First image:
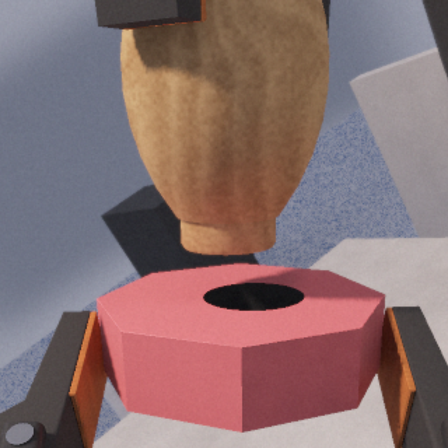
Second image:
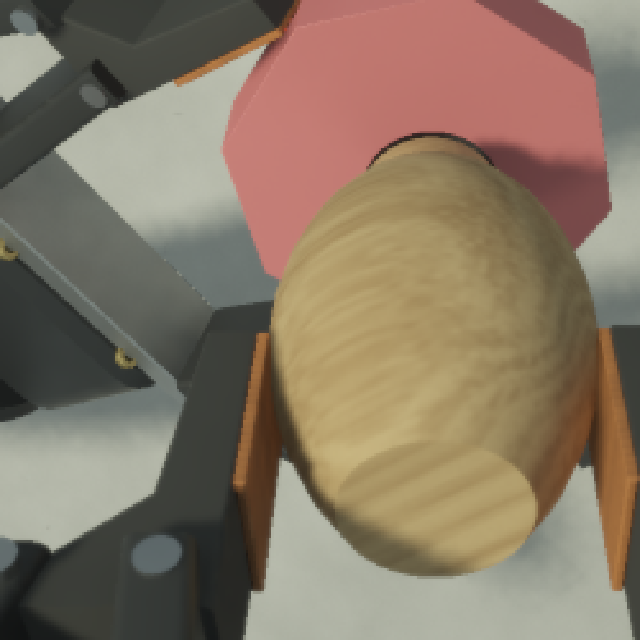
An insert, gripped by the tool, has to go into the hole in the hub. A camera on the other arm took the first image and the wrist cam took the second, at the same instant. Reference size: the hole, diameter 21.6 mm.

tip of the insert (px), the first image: (228, 245)
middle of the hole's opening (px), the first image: (253, 295)
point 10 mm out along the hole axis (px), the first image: (253, 249)
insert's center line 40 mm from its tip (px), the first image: (224, 39)
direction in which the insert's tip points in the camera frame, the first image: [0.02, 0.95, 0.33]
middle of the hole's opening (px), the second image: (430, 192)
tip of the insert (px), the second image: (430, 194)
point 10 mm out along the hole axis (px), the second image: (431, 229)
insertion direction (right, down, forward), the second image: [0.03, -0.64, 0.77]
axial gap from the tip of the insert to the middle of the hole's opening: 10 mm
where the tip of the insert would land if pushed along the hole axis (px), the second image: (429, 158)
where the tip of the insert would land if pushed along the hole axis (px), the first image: (229, 291)
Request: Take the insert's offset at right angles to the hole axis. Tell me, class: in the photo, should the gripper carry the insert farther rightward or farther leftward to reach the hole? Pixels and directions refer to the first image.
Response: It should carry it farther rightward.
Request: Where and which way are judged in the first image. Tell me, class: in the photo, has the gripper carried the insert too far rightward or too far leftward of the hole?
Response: It has carried it too far leftward.
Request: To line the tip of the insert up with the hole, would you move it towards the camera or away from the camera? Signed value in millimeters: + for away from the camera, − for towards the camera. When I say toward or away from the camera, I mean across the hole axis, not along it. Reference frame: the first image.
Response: -3
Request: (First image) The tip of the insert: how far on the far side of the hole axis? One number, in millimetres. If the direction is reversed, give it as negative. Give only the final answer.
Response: 3
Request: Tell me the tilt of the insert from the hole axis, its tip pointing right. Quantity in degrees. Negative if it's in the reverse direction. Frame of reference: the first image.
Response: 0
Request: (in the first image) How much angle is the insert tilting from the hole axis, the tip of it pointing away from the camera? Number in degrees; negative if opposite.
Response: 0
